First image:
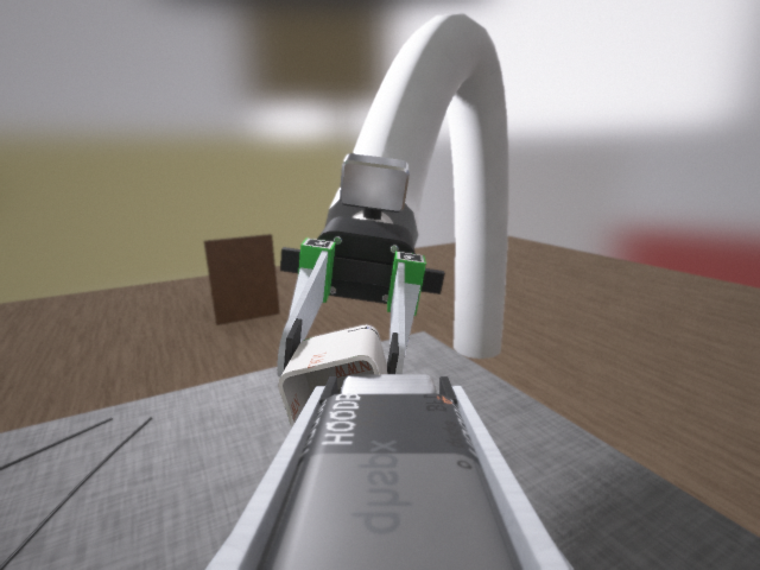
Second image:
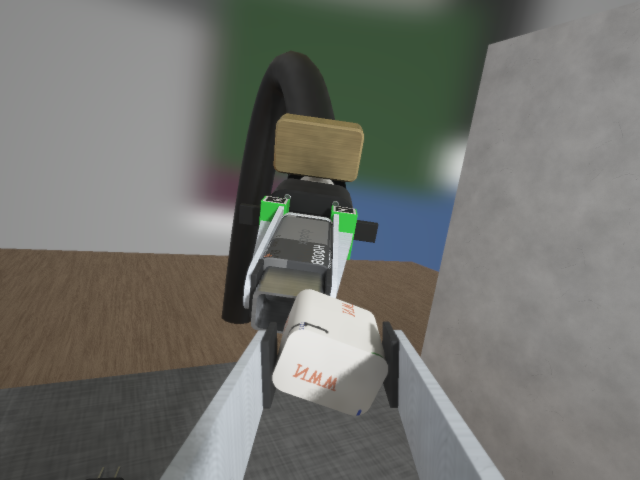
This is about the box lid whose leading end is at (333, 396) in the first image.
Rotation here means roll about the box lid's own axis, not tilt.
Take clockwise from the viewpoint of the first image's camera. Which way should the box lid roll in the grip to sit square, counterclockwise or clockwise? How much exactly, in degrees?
clockwise, 23 degrees
